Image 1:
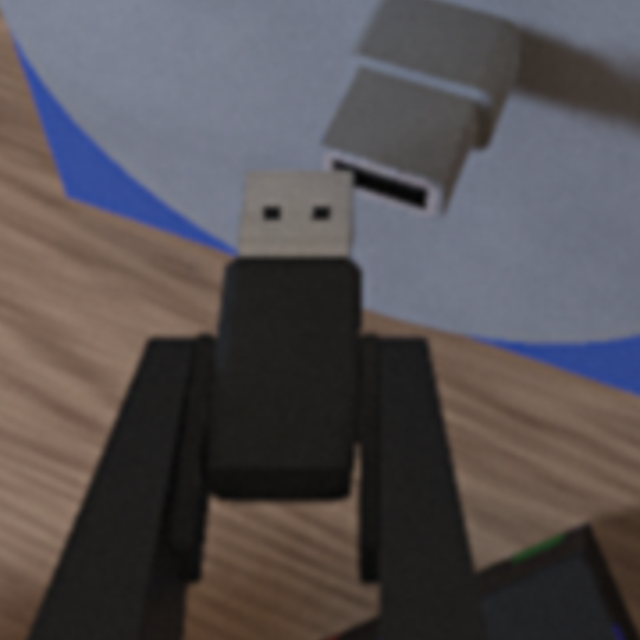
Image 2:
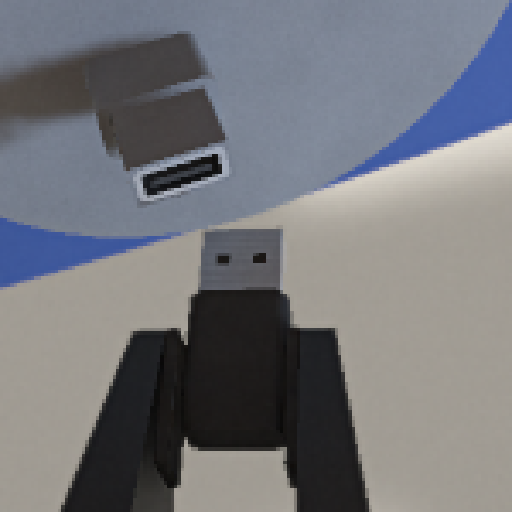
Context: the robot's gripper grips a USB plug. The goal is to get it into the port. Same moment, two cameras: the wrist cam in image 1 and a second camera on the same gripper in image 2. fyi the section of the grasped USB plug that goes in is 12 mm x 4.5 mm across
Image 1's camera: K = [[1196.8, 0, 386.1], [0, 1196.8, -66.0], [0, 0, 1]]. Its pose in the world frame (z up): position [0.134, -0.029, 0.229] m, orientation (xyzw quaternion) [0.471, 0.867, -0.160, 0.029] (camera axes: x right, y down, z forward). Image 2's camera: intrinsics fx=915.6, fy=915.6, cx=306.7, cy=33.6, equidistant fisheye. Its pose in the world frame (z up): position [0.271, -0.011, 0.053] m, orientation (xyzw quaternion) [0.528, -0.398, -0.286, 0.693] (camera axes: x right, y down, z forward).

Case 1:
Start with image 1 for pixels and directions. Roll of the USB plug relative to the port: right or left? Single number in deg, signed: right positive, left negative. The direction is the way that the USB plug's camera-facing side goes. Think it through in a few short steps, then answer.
Across its tip, its midline runs from [246, 181] to [353, 181]
Matched to the port, that would run from [246, 181] to [353, 181]
So it's rolled about 0°
=> 0
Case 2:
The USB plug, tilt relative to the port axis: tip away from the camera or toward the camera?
away
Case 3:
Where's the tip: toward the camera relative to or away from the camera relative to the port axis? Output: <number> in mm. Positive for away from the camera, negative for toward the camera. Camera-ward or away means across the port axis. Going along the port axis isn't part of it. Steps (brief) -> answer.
Image 1: tip at [300, 181], port at [379, 183]
Image 2: tip at [244, 236], port at [182, 174]
Let g be the gap along the axis, d the offset away from image 1's camera, and s the offset to the right in image 1
s ≈ -8.4 mm
In image 1 it looks 3.5 mm out along the axis: 0.85 g + 0.52 d + 0.02 s = 3.5
In image 2 it looks 12.2 mm out along the axis: 0.73 g - 0.64 d - 0.25 s = 12.2
Solving: g = 8.2 mm, d = -6.4 mm
=> -6.4
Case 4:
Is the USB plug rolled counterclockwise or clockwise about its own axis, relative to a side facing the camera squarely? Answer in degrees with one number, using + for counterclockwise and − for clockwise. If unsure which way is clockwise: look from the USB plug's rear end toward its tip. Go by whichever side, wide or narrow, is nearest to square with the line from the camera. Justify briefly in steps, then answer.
Across its tip, its midline runs from [246, 181] to [353, 181]
Square to the camera, that would run from [246, 179] to [353, 184]
So it's rolled about 5° counterclockwise
=> 5
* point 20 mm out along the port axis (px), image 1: [313, 328]
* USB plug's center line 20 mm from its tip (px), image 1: [289, 346]
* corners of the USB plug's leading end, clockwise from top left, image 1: [245, 169], [353, 169], [354, 194], [248, 194]
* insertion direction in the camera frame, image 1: [0.36, -0.65, 0.67]
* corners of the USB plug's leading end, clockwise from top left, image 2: [203, 228], [282, 226], [284, 243], [207, 245]
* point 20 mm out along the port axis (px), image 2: [220, 273]
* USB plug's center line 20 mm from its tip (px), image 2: [238, 351]
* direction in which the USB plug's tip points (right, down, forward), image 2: [0.00, -0.66, 0.75]
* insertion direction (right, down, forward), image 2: [-0.35, -0.57, 0.74]
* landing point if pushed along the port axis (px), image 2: [228, 199]
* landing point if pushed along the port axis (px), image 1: [328, 126]
